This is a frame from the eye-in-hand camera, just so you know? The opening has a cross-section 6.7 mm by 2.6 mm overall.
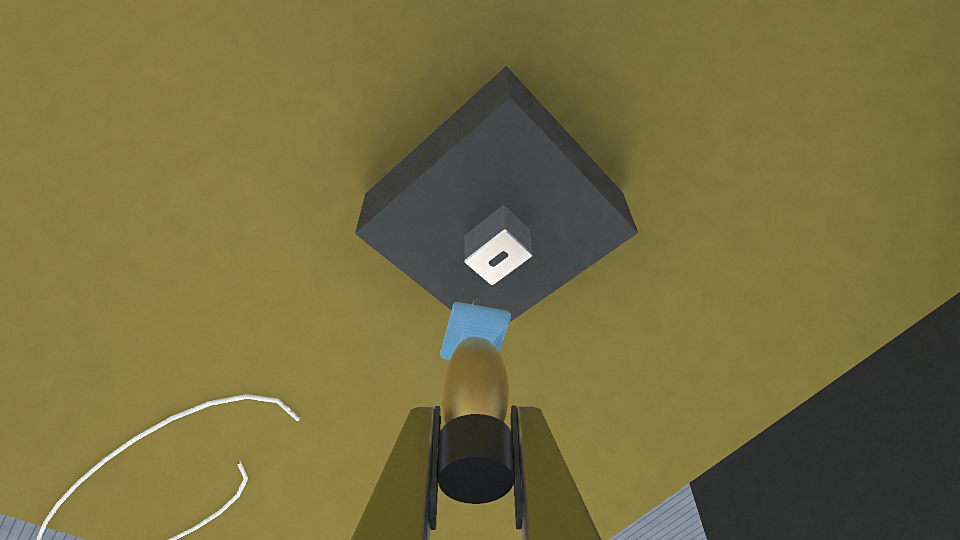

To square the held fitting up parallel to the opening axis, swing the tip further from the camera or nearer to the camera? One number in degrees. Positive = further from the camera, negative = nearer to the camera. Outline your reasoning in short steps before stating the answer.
Tip at (474, 306)
50 mm back along its center line: (475, 460)
If it were straight, that would be at (475, 460)
The difference has a component of 0.0 px further from the camera
At about 3.07 px/mm, that's 0.0 / 3.07 = 0.0 mm
Its rear end leans asin(0.0 / 50) = 0° that way
Answer: 0
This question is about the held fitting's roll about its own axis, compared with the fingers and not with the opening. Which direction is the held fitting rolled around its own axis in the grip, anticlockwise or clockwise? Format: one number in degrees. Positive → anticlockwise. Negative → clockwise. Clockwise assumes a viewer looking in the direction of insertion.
-13
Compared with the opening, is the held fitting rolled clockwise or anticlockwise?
anticlockwise
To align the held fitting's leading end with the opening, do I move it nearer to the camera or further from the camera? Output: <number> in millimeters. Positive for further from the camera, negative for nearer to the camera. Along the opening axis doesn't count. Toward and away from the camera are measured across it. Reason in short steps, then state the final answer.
Tip at (474, 306), opening at (498, 259)
Gap along the axis ≈ 24.7 mm
Pushed straight in, it lands at (474, 253)
Its miss has a component of 6.0 px nearer to the camera
Scale that way ≈ 2.73 px/mm
Offset = 6.0 / 2.73 = 2.2 mm
Answer: 2.2
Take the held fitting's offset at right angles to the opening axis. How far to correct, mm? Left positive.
-7.2 mm
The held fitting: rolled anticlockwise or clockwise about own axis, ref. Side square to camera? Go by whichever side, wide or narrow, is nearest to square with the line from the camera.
clockwise
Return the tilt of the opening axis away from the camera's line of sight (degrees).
35°
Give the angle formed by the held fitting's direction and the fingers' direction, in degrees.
6°
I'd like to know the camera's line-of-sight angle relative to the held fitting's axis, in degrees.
40°
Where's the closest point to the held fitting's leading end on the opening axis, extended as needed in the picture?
(501, 312)
